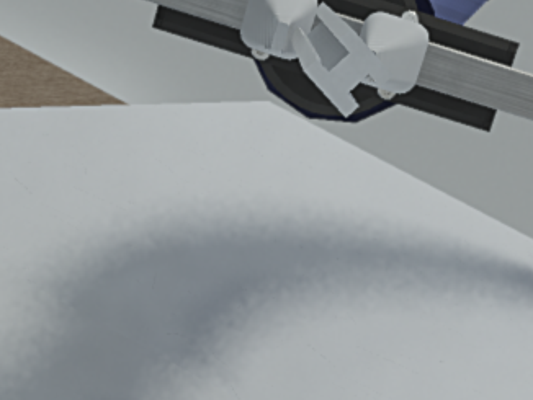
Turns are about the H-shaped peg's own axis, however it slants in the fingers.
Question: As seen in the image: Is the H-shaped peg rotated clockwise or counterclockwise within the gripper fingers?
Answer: Clockwise

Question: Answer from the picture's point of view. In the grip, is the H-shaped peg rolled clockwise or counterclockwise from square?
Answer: Clockwise

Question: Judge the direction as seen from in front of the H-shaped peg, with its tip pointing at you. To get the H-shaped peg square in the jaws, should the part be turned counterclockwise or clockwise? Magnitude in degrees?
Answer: 31° counterclockwise
